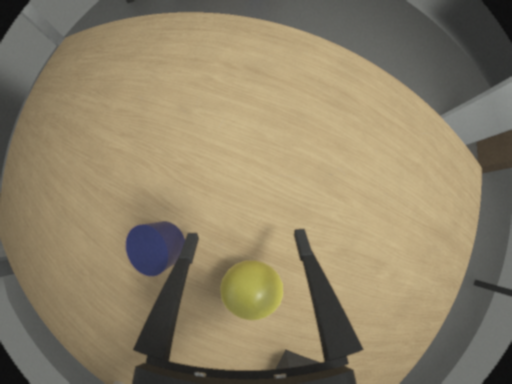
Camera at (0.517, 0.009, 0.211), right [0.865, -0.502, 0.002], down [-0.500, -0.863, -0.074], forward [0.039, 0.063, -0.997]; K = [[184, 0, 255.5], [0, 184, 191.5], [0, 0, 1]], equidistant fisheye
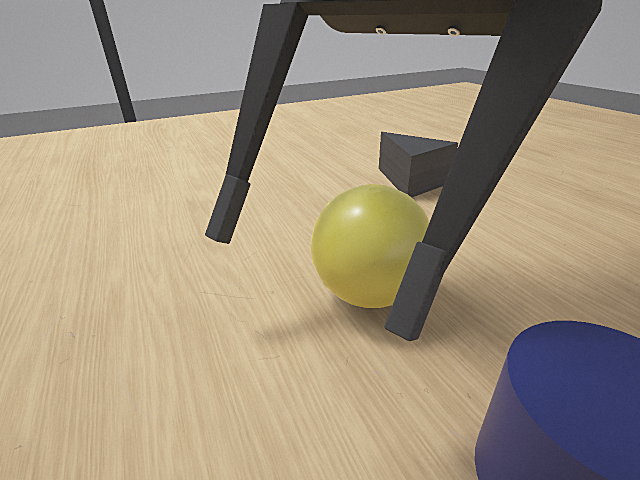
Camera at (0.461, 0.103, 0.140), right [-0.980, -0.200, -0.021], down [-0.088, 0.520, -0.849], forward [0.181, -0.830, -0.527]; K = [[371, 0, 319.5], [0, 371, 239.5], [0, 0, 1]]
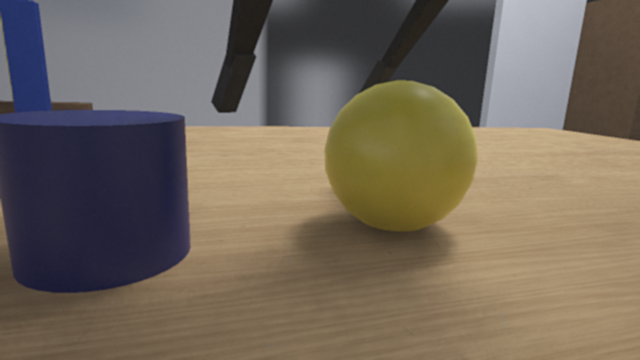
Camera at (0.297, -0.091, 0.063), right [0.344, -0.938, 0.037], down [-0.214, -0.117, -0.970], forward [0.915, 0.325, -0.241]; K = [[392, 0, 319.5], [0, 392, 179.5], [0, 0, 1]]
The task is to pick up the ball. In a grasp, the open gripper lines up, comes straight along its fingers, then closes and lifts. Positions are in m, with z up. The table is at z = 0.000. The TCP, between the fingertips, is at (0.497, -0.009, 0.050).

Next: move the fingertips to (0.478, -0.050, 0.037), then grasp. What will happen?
It's held firmly, and lifts cleanly.

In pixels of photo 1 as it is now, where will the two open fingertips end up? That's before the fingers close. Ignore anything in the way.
(209, 276) and (294, 273)

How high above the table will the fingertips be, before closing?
0.037 m

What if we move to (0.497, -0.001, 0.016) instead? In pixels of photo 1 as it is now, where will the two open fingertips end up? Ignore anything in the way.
(204, 224) and (283, 222)

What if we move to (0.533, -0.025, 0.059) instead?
(240, 233) and (337, 227)

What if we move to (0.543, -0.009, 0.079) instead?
(239, 211) and (349, 205)

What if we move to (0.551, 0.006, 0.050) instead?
(242, 191) and (334, 187)

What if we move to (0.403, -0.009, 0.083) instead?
(113, 281) and (195, 295)

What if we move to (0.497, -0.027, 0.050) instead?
(208, 252) and (303, 248)

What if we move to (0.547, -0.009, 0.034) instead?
(247, 207) and (331, 203)

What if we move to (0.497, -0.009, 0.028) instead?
(204, 232) and (289, 229)
